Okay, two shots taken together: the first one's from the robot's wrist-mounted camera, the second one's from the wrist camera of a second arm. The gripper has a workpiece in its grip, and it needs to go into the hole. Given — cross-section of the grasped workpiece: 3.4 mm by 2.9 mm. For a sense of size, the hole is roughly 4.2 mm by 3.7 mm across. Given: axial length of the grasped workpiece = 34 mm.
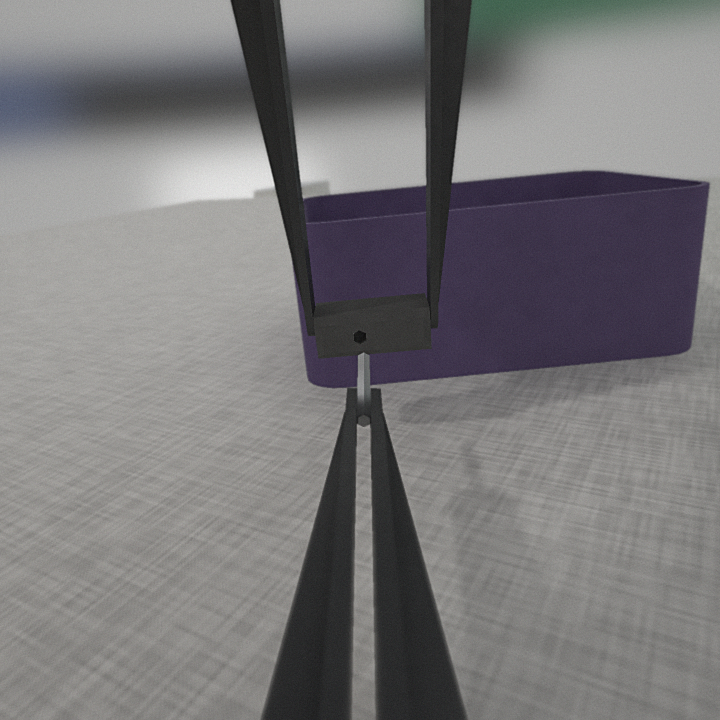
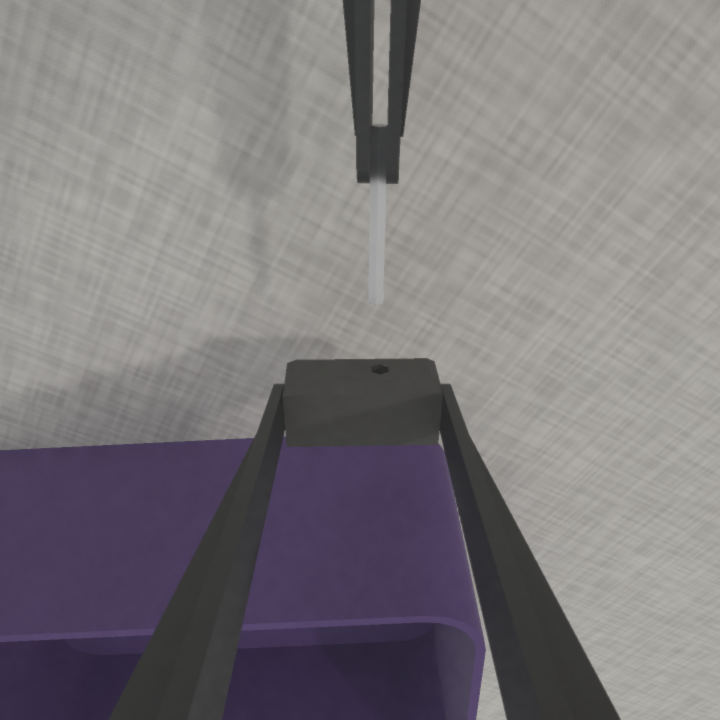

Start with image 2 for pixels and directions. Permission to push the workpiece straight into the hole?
No. Twist the workpiece 6 deg anticlockwise, as seen from its back end. Shift the workpiece 1.1 mm to the right. Then slide it straight in.
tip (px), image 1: [363, 358]
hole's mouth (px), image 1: [359, 337]
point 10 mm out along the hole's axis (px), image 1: [359, 350]
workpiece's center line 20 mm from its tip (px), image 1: [363, 392]
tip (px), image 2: [375, 302]
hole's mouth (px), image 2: [379, 368]
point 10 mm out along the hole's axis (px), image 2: [380, 328]
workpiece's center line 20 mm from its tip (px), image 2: [377, 203]
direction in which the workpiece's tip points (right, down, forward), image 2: [0.00, 0.85, 0.53]
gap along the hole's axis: 16.1 mm
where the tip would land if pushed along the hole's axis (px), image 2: [374, 369]
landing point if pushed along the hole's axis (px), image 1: [363, 336]
